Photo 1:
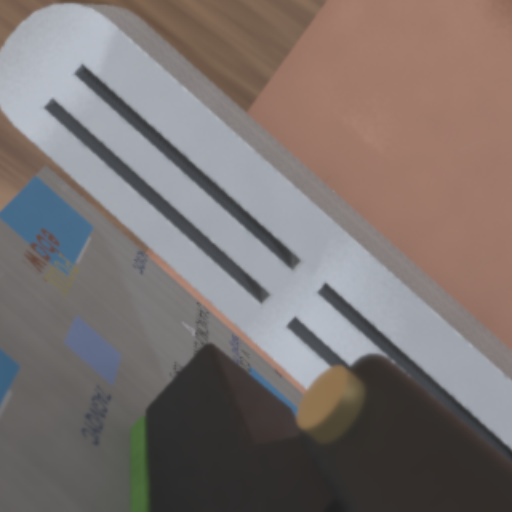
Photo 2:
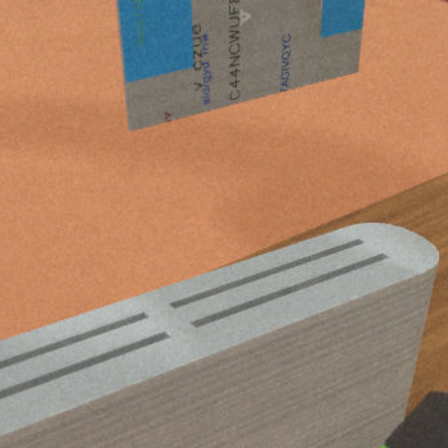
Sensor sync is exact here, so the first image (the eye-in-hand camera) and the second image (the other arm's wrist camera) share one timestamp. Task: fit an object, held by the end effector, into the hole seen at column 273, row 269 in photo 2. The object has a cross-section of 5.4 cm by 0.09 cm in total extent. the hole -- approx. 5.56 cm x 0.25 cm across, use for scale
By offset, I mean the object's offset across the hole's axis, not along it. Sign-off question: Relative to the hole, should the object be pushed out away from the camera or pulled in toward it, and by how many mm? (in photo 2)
Out away from the camera, 6.0 mm
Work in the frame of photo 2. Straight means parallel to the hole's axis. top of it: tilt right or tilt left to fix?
right
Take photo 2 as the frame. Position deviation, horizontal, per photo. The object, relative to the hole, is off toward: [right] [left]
Left
